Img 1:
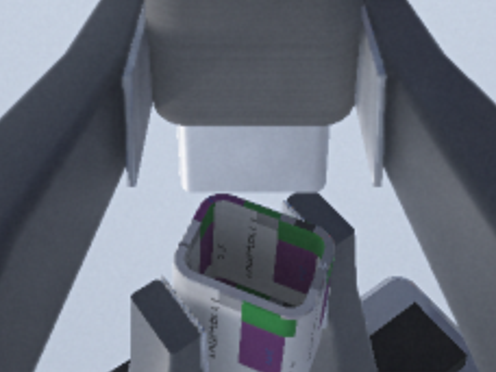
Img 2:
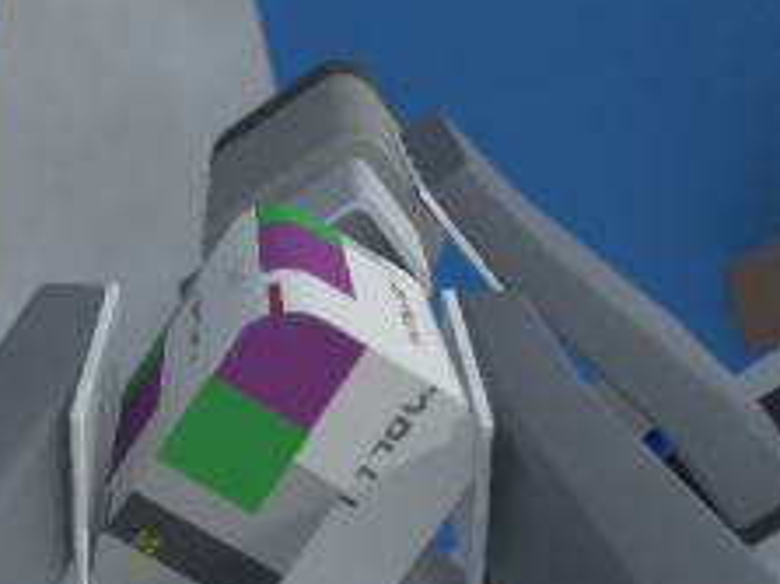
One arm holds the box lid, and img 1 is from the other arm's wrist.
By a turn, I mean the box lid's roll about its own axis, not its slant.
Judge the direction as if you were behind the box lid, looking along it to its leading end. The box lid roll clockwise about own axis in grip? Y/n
yes

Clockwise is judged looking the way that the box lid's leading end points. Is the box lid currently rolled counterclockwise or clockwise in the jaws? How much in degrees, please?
clockwise, 32°
